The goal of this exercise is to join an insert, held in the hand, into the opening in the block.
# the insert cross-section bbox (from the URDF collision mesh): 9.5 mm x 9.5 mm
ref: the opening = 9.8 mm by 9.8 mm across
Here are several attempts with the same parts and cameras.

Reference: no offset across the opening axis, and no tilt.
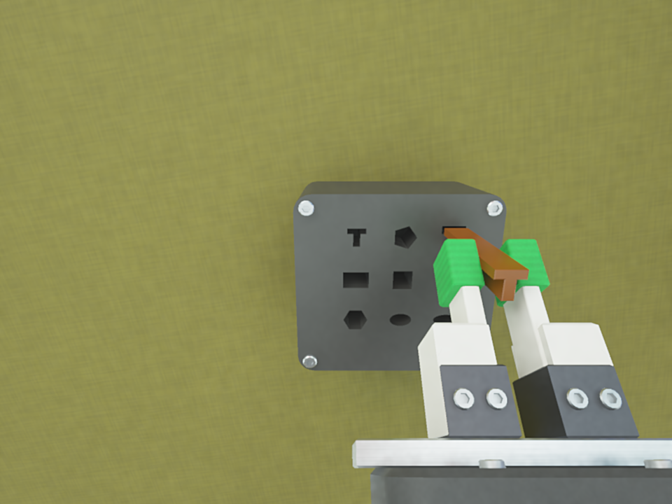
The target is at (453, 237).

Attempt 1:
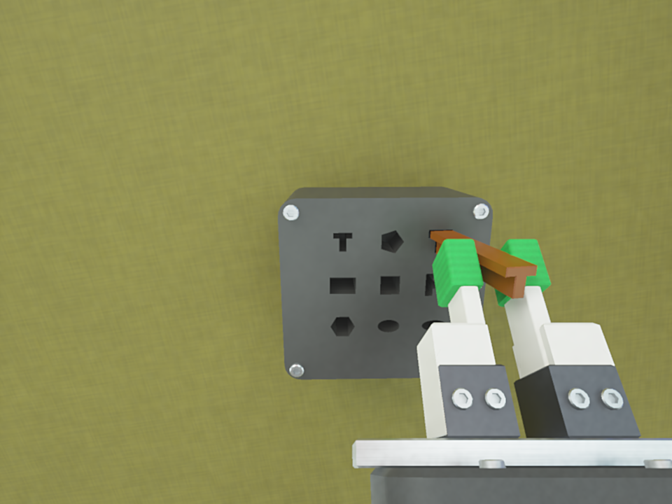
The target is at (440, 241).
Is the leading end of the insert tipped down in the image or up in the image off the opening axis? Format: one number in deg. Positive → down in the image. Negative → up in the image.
0

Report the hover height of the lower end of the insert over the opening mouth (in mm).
1.1

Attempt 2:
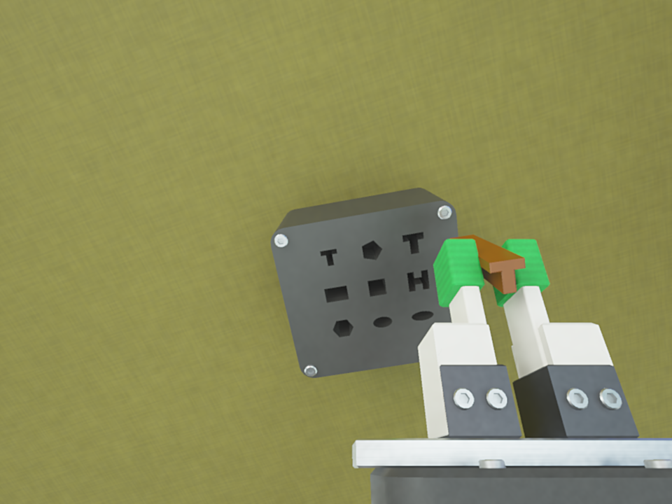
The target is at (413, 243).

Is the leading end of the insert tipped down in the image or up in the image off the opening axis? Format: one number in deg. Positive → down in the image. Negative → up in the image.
7

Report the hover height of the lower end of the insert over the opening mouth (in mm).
21.2

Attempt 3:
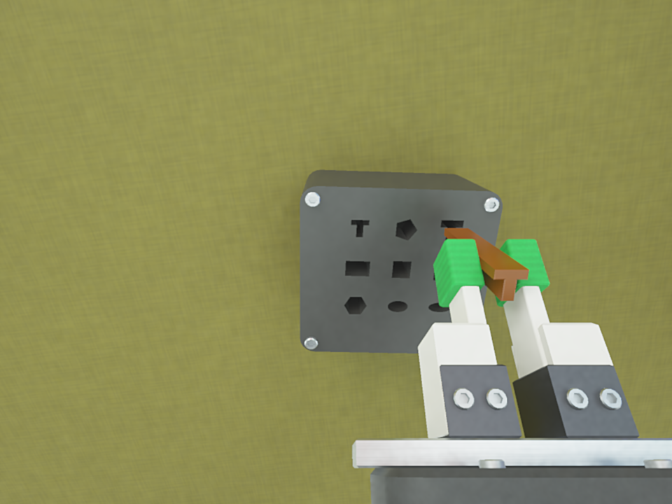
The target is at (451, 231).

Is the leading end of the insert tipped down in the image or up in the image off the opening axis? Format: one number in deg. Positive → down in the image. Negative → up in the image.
4

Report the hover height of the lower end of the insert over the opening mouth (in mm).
11.5

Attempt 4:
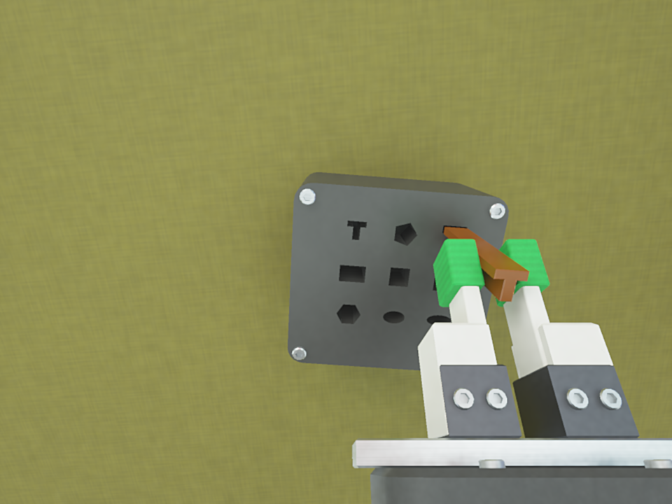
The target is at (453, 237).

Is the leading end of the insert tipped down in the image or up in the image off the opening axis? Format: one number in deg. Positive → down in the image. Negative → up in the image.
0

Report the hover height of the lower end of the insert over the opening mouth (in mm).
1.2

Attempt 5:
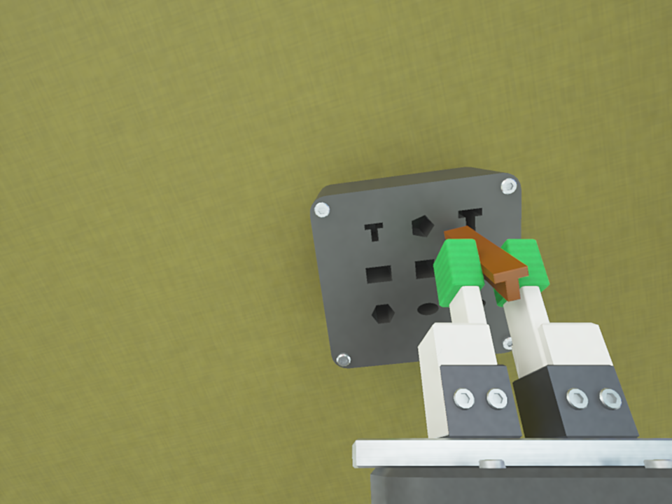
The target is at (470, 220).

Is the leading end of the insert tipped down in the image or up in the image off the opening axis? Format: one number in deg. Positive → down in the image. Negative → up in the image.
-1

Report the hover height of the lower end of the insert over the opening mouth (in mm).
5.0

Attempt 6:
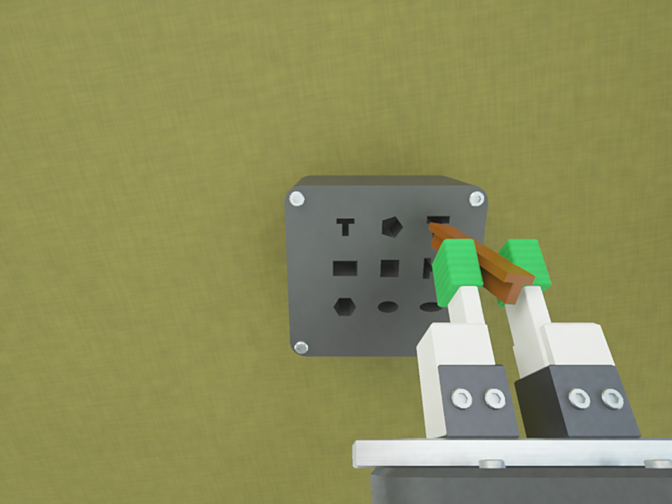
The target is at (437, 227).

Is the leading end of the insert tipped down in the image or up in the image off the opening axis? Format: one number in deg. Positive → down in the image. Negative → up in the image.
-4

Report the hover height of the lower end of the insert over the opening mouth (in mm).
11.1

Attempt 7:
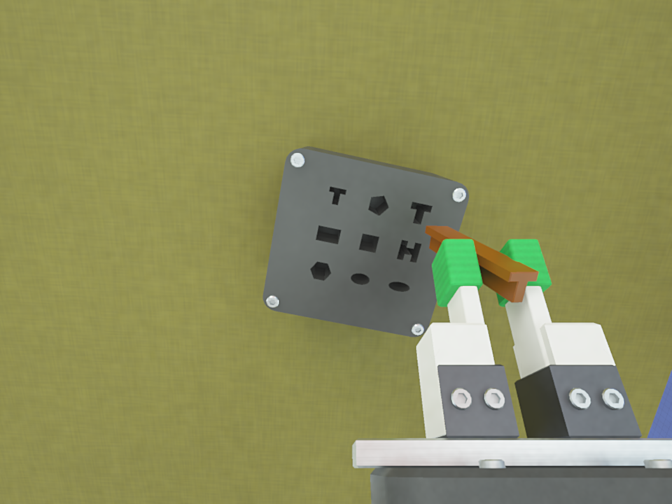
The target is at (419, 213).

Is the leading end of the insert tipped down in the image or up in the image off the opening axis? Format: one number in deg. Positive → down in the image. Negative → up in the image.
-2

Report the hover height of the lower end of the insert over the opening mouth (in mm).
27.1
